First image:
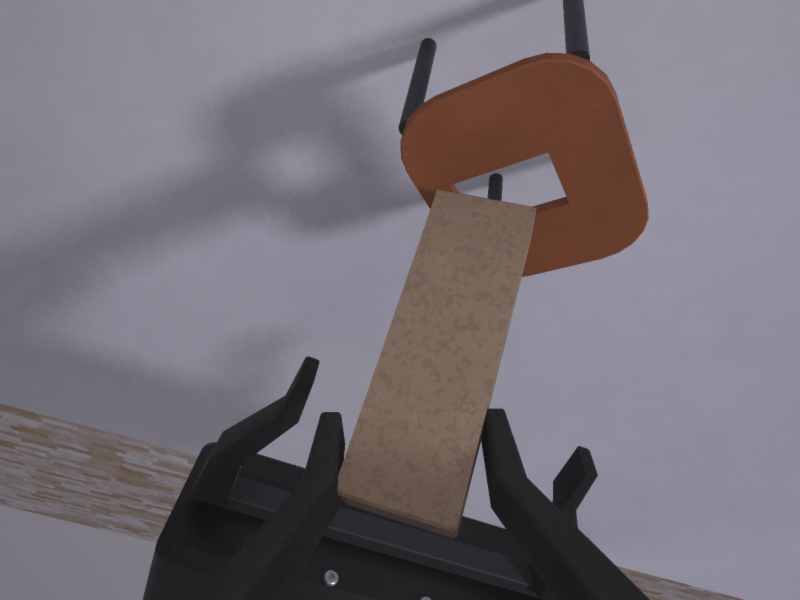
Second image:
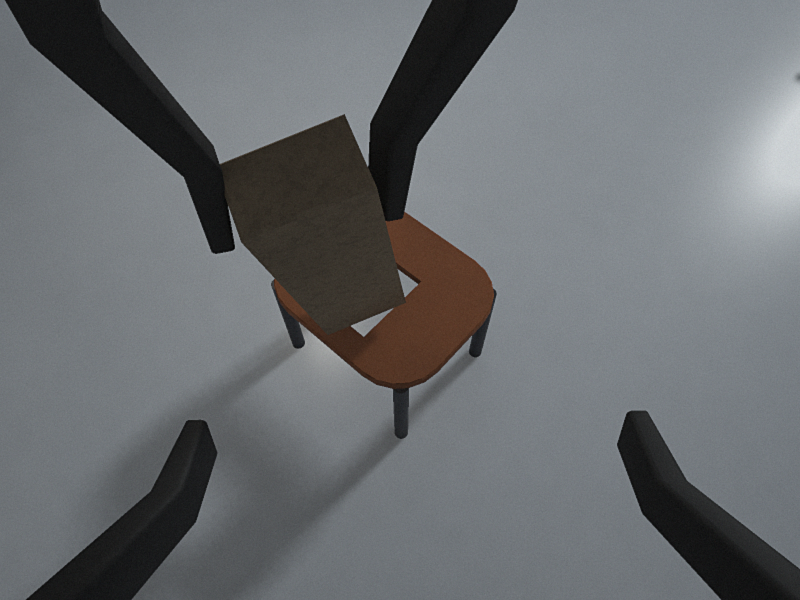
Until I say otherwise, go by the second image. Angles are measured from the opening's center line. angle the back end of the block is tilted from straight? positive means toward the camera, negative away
+15°
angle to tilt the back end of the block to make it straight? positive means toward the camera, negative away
-15°
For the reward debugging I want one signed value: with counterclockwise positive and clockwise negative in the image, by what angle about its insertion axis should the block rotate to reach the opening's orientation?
27°
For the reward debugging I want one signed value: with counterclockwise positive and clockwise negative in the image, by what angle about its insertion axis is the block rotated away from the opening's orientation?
-27°
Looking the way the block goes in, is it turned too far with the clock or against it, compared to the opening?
With it
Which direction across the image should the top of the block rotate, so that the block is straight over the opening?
Right
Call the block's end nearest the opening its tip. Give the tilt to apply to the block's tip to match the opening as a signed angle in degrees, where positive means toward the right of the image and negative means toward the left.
-6°
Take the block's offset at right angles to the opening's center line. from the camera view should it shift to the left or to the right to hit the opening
to the right
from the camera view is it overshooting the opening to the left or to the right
to the left
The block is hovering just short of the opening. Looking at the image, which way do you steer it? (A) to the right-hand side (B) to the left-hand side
A
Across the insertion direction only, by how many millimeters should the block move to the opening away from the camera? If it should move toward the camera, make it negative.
+4.2 mm
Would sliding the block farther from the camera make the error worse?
No
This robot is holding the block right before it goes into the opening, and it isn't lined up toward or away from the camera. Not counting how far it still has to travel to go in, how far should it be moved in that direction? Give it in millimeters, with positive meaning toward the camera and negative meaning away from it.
-4.2 mm
